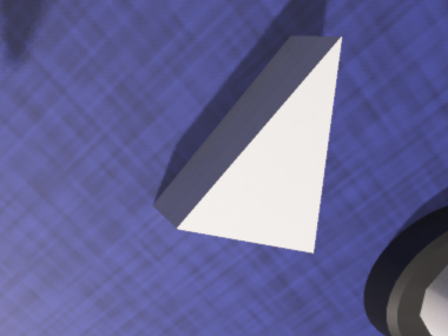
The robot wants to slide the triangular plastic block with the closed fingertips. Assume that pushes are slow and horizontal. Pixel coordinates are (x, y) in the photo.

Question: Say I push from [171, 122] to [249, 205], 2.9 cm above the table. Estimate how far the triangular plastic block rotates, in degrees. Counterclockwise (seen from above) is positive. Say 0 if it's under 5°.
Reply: 33
